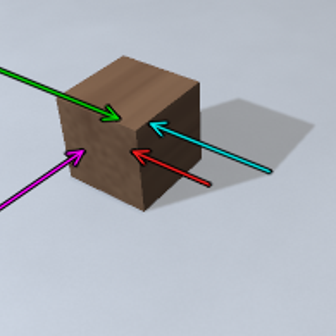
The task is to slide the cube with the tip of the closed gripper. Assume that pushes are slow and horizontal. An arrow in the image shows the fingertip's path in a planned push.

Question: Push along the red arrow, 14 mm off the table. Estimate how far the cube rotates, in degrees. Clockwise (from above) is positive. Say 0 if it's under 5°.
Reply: 23
